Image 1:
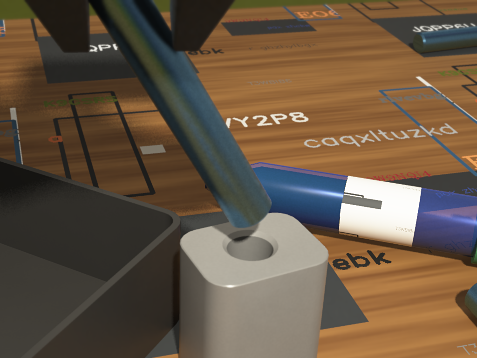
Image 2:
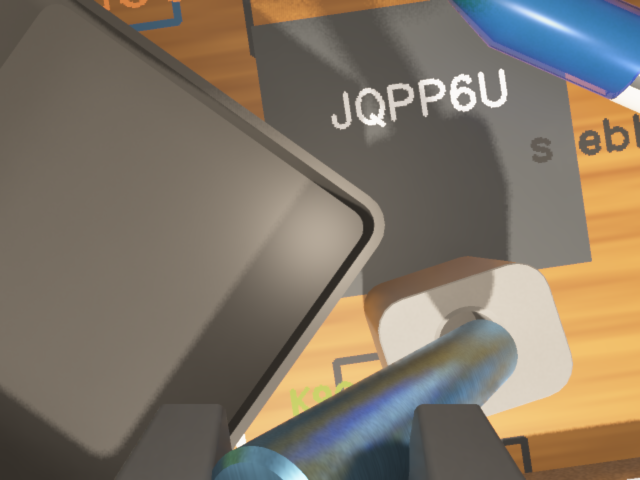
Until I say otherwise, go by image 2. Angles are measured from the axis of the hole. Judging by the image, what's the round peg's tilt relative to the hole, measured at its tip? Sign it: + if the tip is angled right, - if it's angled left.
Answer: 29.4°
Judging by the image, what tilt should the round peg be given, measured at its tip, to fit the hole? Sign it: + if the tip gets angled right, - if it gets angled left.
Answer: -29.4°
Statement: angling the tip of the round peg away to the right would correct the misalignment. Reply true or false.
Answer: false
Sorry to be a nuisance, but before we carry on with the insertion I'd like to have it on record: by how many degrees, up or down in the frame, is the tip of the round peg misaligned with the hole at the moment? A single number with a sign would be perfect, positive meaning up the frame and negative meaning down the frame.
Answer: +1.8°
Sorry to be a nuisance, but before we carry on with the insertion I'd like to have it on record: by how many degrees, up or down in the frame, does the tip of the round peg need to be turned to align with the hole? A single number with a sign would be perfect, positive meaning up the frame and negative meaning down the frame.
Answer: -1.8°
